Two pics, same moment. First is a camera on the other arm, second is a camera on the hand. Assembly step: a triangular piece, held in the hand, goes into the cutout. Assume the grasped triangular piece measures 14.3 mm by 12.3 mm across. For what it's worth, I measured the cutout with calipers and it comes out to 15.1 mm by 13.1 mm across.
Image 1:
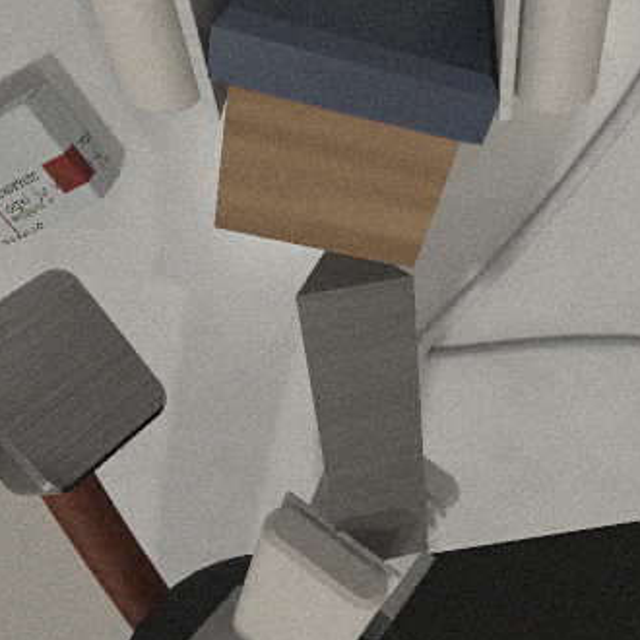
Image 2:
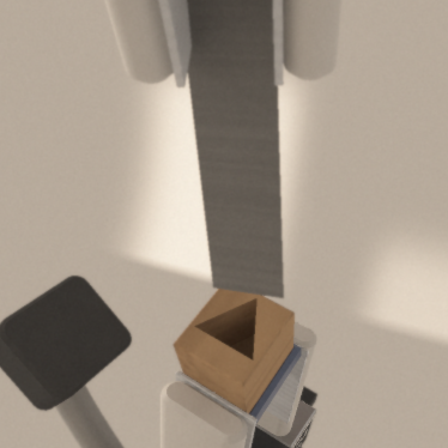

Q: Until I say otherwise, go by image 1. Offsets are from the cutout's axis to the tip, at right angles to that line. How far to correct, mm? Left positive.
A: 5 mm
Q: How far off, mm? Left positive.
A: -5 mm
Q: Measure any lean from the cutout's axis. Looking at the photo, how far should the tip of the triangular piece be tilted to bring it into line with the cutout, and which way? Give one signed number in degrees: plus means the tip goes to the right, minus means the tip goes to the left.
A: 18°
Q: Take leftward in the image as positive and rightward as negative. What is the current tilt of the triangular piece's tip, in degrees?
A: 18°
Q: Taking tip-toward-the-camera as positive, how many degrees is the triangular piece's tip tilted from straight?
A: -11 degrees
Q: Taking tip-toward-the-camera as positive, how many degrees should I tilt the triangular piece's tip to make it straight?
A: 11 degrees
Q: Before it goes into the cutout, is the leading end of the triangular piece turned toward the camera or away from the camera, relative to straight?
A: away
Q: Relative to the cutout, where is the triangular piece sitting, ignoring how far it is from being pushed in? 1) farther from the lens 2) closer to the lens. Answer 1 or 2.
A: 1
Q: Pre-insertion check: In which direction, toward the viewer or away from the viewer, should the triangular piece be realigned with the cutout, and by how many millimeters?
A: Toward the viewer, 3 mm
